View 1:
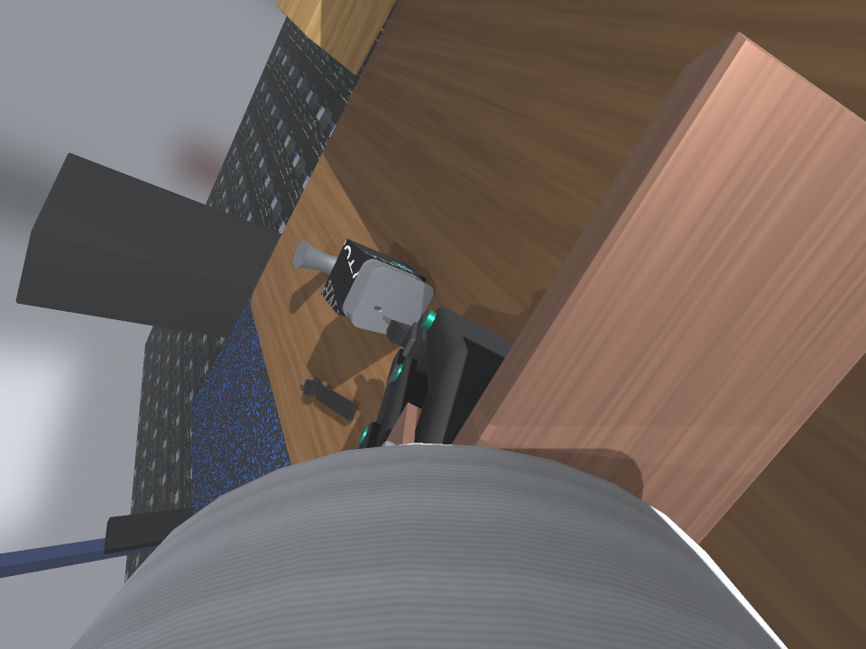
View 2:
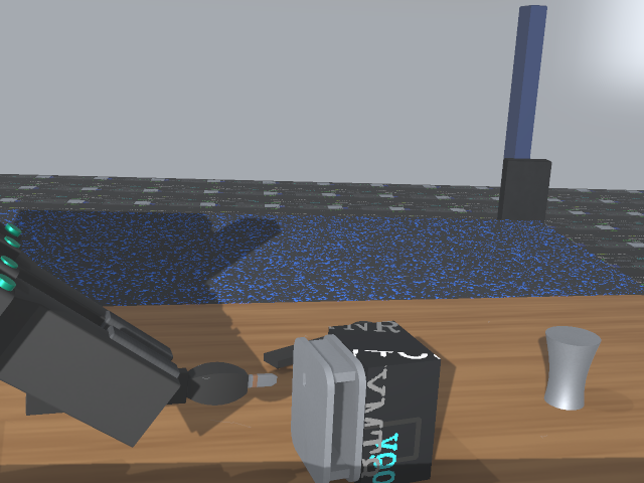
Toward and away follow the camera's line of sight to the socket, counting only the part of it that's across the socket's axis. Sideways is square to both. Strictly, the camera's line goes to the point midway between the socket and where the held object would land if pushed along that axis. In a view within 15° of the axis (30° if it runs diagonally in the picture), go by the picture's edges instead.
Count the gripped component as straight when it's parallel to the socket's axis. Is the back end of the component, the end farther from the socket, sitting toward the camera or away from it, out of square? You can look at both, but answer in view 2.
Toward the camera

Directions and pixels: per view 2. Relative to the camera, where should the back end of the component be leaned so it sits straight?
Away from the camera

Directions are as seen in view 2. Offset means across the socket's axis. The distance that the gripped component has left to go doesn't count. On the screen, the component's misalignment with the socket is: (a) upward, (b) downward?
(a) upward

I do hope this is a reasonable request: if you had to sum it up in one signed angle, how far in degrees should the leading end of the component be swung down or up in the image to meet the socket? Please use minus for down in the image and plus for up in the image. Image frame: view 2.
+2°

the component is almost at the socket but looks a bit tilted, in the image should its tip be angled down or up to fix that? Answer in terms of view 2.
its tip should be angled up.
